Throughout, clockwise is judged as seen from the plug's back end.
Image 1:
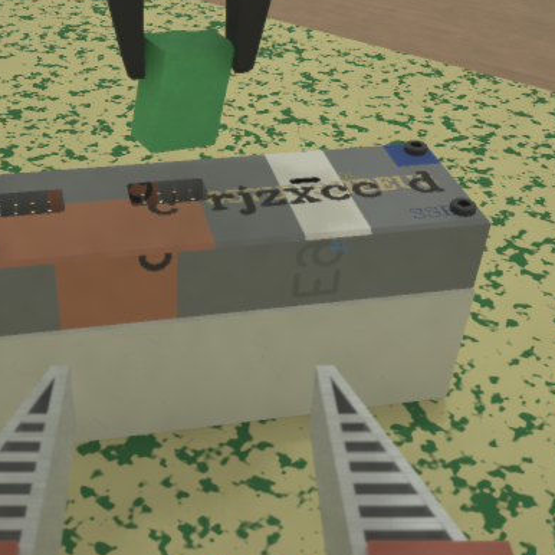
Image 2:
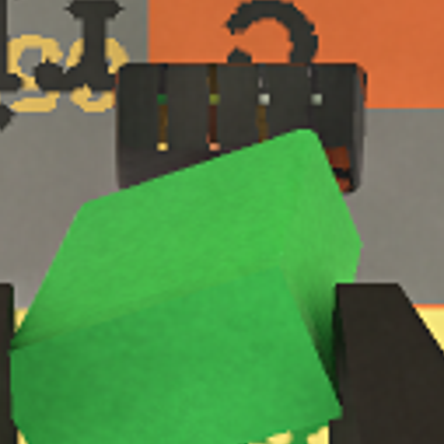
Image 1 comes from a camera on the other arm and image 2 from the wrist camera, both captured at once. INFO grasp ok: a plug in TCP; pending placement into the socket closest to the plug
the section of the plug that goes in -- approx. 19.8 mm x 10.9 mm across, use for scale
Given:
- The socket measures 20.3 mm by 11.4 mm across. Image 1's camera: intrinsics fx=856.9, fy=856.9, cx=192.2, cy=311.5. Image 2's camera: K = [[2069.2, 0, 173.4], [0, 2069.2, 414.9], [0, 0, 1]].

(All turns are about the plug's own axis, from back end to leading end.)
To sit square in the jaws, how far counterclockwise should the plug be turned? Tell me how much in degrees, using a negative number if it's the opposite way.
-23
